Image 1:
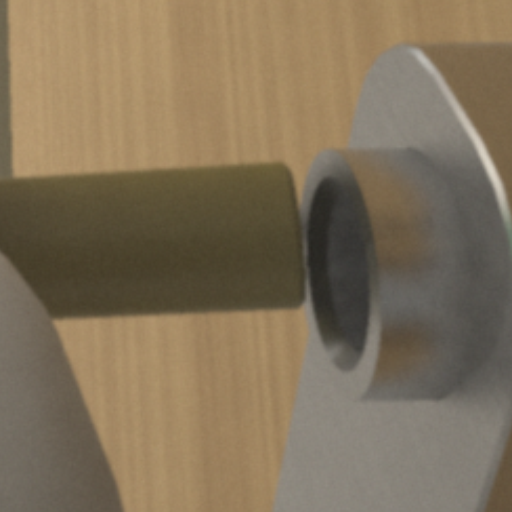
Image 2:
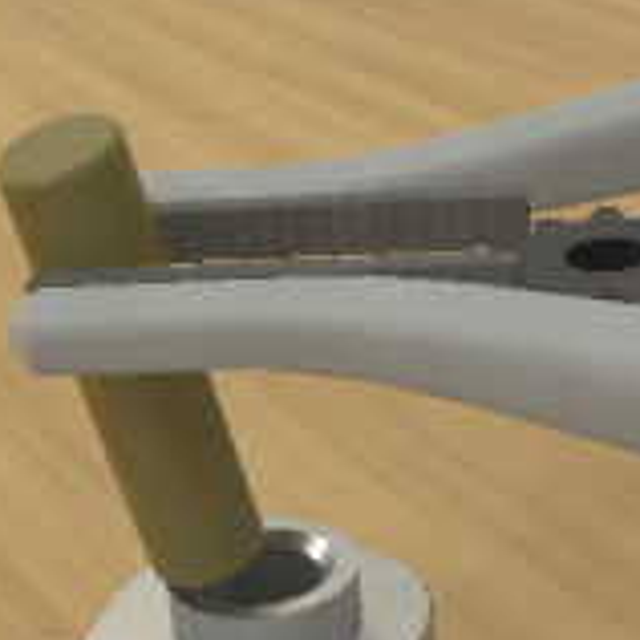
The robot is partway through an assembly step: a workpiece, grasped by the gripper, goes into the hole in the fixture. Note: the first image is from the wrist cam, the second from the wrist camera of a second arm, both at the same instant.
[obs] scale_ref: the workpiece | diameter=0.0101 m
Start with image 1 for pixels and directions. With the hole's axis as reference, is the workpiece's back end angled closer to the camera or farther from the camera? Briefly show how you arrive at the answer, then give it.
If it were straight, the workpiece would be seen about 73° from end-on
It's seen about 85° from end-on
Its back end leans 85 - 73 = 12° farther from the camera, so its tip points closer to the camera
So: farther
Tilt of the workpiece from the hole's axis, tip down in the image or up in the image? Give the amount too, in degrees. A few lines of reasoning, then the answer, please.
Tip at [296, 234]
10 mm back along its center line: [153, 241]
If it were straight, that would be at [155, 235]
The difference has a component of 5.3 px down in the image
At about 14.68 px/mm, that's 5.3 / 14.68 = 0.4 mm
Its back end leans asin(0.4 / 10) = 2° that way, so its tip points up in the image
So: up, 2°
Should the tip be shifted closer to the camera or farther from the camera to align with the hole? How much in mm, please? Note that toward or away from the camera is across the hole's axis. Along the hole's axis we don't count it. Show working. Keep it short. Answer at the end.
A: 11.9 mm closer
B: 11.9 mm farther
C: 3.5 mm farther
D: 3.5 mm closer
Image 1: tip at [296, 234], hole at [335, 272]
Image 2: tip at [209, 551], hole at [261, 566]
Let g be the gap along the axis, d the offset away from image 1's camera, and s the offset downward in image 1
s ≈ -2.6 mm
In image 1 it looks 2.4 mm out along the axis: 0.95 g + 0.31 d = 2.4
In image 2 it looks -4.2 mm across the axis (right is positive): -0.93 d + 0.38 s = -4.2
Solving: g = 1.4 mm, d = 3.5 mm
So: D
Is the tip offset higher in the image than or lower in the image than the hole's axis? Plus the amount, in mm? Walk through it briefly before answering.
Tip at [296, 234], hole at [335, 272]
Gap along the axis ≈ 1.4 mm
Pushed straight in, it lands at [316, 233]
Its miss has a component of 39.0 px up in the image
Scale that way ≈ 15.15 px/mm
Offset = 39.0 / 15.15 = 2.6 mm
So: higher, 2.6 mm
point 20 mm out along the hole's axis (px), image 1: [39, 276]
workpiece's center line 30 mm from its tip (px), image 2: [95, 250]
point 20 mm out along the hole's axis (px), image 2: [235, 350]
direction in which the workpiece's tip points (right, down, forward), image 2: [0.29, 0.76, 0.59]
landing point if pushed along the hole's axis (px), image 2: [210, 565]
